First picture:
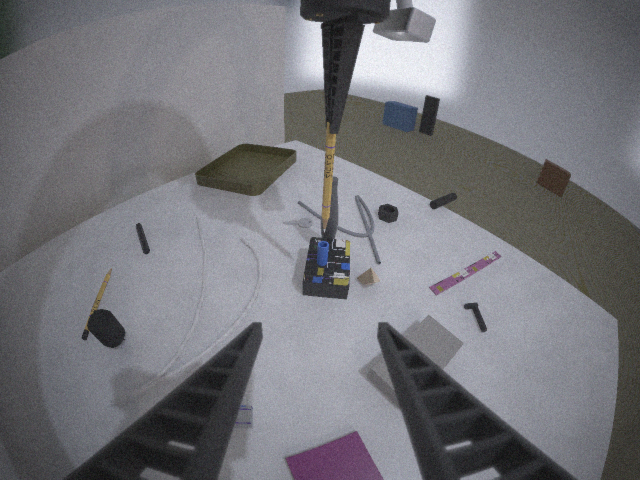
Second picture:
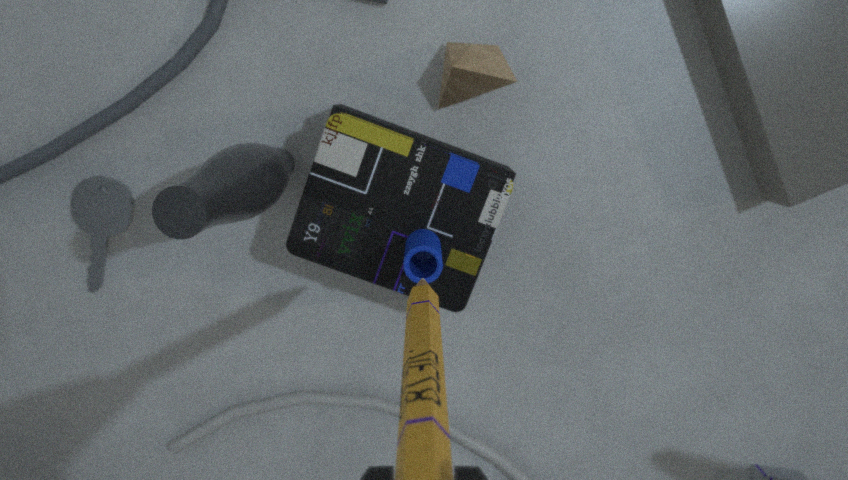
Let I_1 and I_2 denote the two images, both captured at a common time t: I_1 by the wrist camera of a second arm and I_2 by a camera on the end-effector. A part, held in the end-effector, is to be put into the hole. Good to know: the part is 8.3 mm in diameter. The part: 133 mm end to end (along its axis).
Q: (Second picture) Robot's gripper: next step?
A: It's lined up and straight, so slide it straight in.
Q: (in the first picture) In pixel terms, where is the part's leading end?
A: (324, 232)
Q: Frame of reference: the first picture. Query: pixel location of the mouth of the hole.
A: (323, 244)
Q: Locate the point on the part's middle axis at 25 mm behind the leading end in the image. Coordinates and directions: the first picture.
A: (325, 213)
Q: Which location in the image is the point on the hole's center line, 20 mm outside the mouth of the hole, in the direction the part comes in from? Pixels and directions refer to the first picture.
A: (324, 230)
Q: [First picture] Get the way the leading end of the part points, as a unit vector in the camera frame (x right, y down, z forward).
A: [-0.05, 0.76, 0.64]
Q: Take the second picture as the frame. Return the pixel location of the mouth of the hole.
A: (423, 265)
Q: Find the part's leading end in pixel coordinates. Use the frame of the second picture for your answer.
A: (422, 279)
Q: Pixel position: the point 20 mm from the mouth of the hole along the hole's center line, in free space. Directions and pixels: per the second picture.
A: (422, 282)
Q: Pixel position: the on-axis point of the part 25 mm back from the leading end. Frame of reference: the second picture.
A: (422, 304)
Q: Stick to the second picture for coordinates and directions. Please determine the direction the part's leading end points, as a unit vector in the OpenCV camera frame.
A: [0.00, -0.20, 0.98]
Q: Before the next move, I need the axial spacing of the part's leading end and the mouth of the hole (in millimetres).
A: 17.3
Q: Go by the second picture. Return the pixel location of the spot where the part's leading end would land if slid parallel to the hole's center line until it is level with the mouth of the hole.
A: (422, 264)
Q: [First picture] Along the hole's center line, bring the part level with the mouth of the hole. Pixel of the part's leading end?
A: (323, 244)
